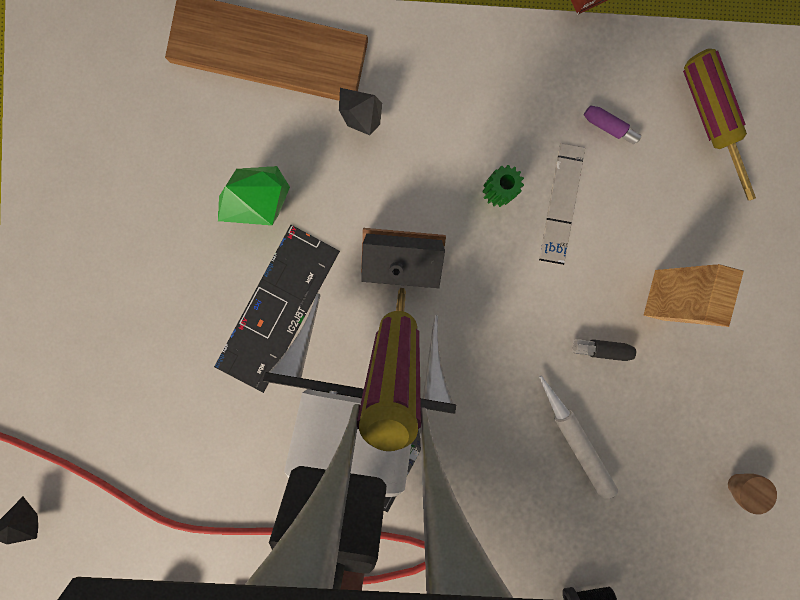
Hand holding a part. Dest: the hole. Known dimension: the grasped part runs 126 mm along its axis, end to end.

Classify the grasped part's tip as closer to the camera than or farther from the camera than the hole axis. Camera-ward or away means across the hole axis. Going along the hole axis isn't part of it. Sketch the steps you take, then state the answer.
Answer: Tip at (402, 290), hole at (396, 271)
Gap along the axis ≈ 16.1 mm
Pushed straight in, it lands at (402, 280)
Its miss has a component of 8.7 px farther from the camera
Scale that way ≈ 1.3 px/mm
Offset = 8.7 / 1.3 = 6.7 mm
Answer: farther
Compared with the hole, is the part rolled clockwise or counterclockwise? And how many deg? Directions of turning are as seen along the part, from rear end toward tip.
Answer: Hard to tell from this view: probably between 7 degrees clockwise and 27 degrees counterclockwise. I'd look again from closer, or from another side.
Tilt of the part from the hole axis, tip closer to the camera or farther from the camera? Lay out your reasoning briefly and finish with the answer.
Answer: Tip at (402, 290)
50 mm back along its center line: (398, 326)
If it were straight, that would be at (401, 330)
The difference has a component of 4.1 px closer to the camera
At about 1.58 px/mm, that's 4.1 / 1.58 = 2.6 mm
Its rear end leans asin(2.6 / 50) = 3° that way, so its tip points farther from the camera
Answer: farther
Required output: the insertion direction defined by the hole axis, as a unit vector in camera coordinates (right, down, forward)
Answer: [0.02, -0.46, 0.89]
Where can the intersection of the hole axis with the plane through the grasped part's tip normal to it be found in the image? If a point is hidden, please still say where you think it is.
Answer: (395, 281)
